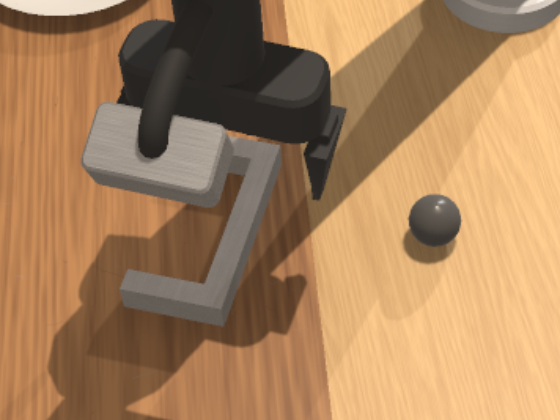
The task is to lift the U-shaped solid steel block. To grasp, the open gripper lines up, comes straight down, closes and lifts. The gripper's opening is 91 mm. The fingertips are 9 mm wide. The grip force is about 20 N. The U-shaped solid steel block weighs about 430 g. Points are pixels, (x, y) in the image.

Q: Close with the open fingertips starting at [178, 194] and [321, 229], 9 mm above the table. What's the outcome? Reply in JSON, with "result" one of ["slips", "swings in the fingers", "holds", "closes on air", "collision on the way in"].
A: {"result": "holds"}
